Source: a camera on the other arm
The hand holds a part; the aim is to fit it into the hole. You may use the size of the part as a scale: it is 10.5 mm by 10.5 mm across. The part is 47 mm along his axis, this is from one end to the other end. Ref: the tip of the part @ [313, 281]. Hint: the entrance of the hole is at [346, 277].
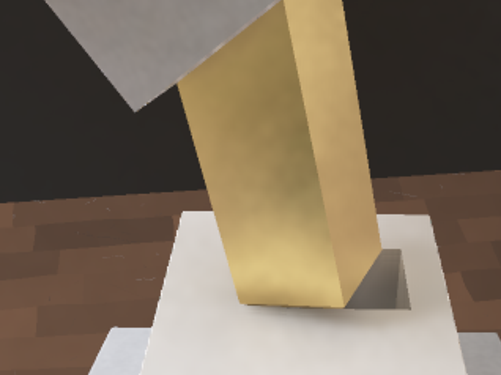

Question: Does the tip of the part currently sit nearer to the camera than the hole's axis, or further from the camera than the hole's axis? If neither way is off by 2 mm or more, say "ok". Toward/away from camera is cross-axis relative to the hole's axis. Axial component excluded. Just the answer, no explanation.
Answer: nearer

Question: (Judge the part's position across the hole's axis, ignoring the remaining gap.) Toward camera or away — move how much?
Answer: 3.3 mm away from the camera.

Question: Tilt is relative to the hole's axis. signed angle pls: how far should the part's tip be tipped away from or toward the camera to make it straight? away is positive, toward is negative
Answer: +2°

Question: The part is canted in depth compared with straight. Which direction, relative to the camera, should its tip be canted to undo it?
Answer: Away from the camera

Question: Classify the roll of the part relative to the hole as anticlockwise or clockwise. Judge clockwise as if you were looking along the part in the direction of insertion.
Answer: clockwise

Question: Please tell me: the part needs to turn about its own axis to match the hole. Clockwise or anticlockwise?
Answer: anticlockwise
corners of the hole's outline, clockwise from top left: [289, 247], [401, 249], [411, 310], [286, 308]
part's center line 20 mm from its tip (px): [265, 63]
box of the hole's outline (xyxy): [286, 247, 411, 310]
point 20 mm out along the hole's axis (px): [357, 68]
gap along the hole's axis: 1.4 mm
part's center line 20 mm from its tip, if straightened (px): [317, 62]
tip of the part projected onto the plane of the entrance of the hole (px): [313, 293]
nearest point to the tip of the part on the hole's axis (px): [347, 264]
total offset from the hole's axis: 4.6 mm
